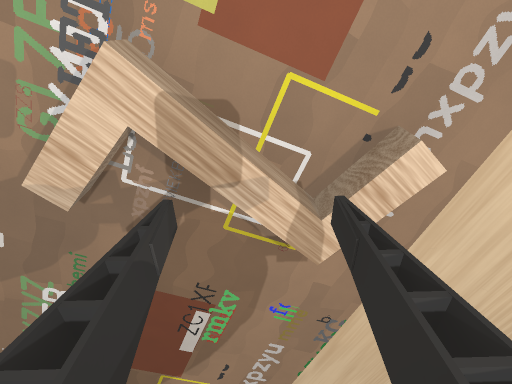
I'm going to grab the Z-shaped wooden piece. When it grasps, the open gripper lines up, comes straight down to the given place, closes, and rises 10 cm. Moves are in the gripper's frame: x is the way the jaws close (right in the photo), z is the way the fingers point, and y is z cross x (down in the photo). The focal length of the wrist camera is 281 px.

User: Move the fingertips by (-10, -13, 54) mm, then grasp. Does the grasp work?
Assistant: No

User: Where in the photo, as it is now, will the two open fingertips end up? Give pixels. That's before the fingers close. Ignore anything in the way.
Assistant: (176, 139) and (293, 136)

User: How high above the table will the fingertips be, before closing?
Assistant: 6 mm
